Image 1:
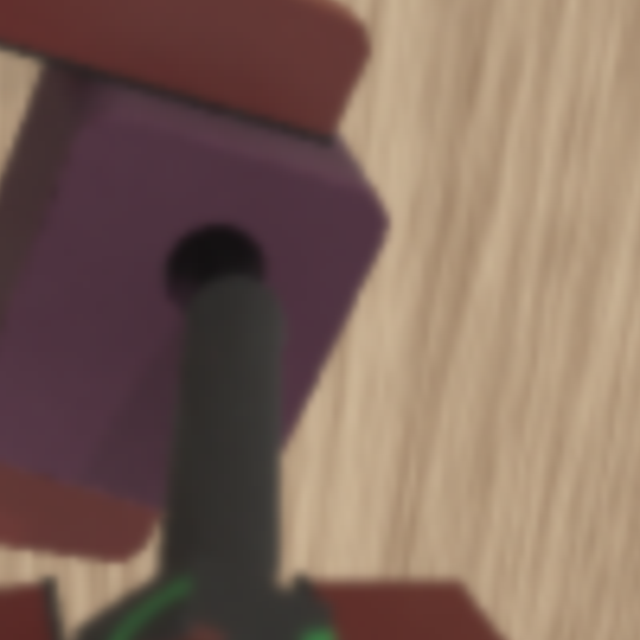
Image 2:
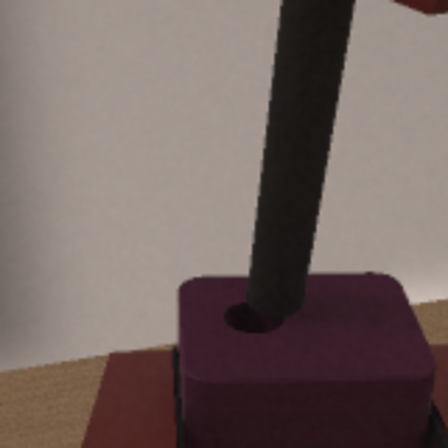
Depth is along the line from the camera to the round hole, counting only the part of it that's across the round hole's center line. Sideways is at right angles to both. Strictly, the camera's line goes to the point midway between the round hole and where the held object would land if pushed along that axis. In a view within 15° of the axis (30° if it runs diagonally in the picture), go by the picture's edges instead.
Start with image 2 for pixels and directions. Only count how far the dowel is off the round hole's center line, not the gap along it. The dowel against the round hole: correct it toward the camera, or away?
toward the camera
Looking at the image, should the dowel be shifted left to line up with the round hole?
Yes
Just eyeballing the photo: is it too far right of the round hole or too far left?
It's too far right.
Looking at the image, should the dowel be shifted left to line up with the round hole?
Yes
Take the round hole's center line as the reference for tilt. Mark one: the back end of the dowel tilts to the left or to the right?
right
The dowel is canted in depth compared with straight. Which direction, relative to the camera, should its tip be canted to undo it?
Toward the camera
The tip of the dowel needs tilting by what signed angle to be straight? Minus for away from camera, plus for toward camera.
+9°
